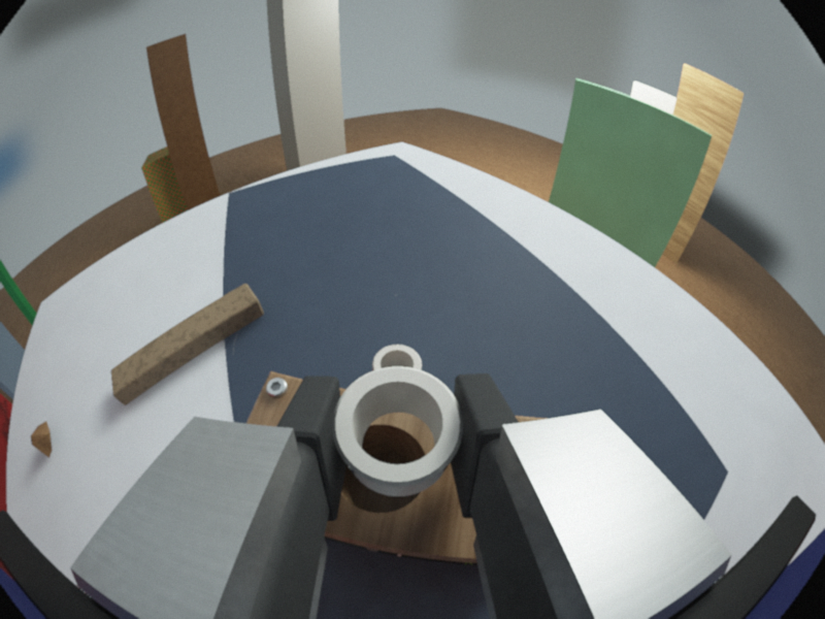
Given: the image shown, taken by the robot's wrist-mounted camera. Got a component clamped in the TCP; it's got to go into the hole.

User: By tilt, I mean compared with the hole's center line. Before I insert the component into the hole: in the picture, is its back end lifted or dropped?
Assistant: Dropped
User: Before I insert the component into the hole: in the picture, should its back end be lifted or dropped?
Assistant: Lifted
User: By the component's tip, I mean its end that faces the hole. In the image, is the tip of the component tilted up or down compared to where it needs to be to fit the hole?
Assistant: up
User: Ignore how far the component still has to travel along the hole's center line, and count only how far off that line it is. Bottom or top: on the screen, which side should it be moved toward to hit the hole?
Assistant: bottom
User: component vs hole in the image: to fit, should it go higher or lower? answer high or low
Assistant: low
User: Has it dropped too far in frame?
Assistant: No
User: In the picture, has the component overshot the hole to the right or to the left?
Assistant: It has overshot to the right.
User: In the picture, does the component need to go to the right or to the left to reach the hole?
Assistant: It needs to go to the left.
